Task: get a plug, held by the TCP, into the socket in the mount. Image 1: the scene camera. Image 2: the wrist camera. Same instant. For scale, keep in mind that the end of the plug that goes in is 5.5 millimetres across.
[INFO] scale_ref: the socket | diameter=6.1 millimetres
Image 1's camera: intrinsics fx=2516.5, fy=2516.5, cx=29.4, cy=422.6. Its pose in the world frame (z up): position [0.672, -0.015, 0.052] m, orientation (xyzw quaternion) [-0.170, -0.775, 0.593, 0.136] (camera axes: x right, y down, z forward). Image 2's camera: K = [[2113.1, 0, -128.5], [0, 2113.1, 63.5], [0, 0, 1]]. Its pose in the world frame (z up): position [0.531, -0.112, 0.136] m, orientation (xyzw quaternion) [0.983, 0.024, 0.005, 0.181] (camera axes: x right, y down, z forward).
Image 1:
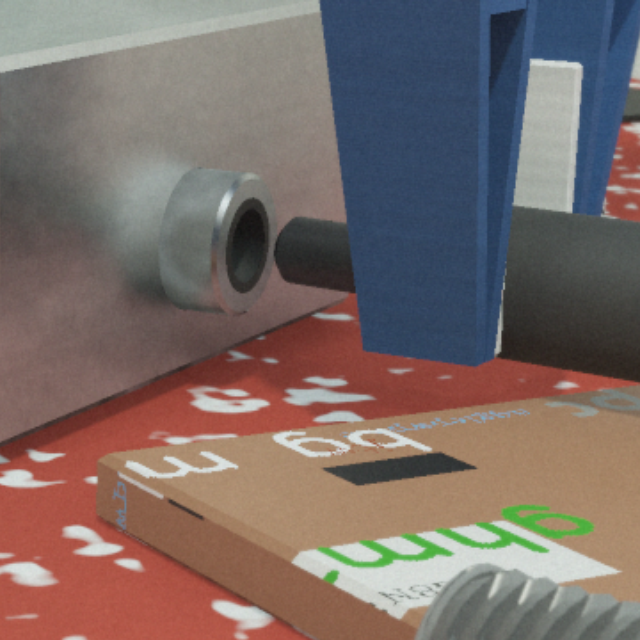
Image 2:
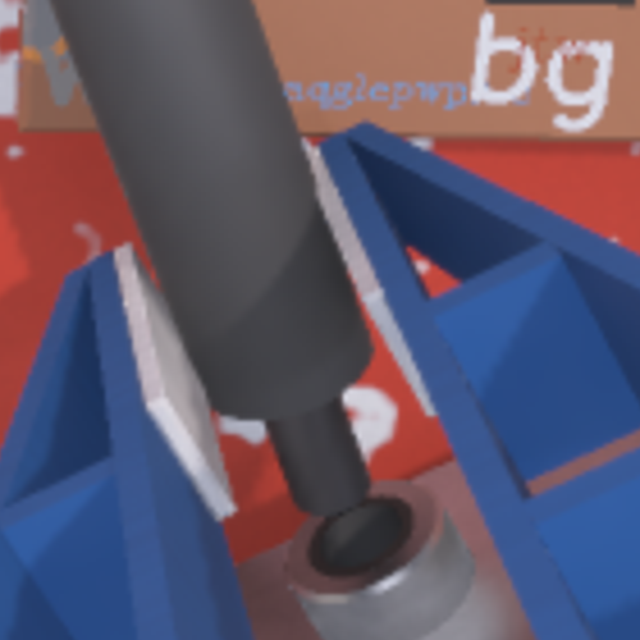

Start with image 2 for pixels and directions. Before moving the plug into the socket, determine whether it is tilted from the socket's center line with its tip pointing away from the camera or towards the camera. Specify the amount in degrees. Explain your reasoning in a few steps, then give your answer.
If it were straight, the plug would be seen about 56° from end-on
It's seen about 55° from end-on
Its back end leans 56 - 55 = 1° towards the camera, so its tip points away from the camera
=> Away, 1°
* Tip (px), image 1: (287, 248)
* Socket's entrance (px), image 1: (247, 245)
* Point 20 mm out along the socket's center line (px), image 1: (476, 273)
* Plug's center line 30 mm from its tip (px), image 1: (620, 299)
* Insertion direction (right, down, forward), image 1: [-0.85, -0.14, 0.50]
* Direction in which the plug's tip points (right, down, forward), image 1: [-0.76, -0.17, 0.63]
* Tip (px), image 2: (335, 499)
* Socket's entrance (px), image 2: (360, 535)
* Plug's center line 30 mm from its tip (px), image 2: (195, 120)
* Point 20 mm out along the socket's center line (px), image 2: (226, 311)
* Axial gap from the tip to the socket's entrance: 3.5 mm
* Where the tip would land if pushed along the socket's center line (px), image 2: (358, 537)
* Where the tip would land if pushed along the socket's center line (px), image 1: (248, 243)
